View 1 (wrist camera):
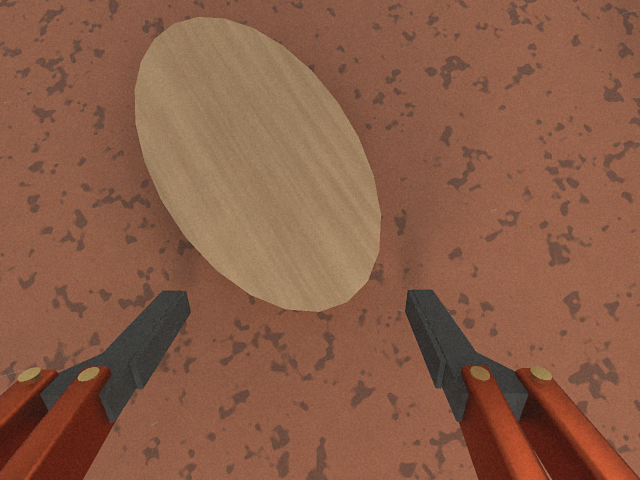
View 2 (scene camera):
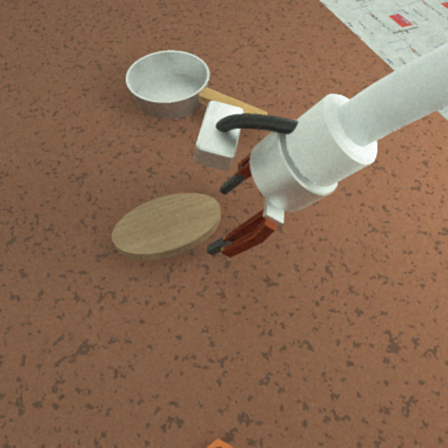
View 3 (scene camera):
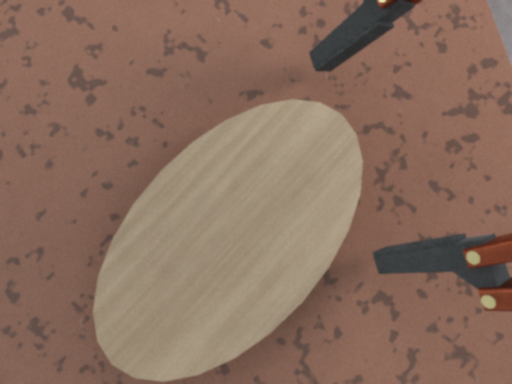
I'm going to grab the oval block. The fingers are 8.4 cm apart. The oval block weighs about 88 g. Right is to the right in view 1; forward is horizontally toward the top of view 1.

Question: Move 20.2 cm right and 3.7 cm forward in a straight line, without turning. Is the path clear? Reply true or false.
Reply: false
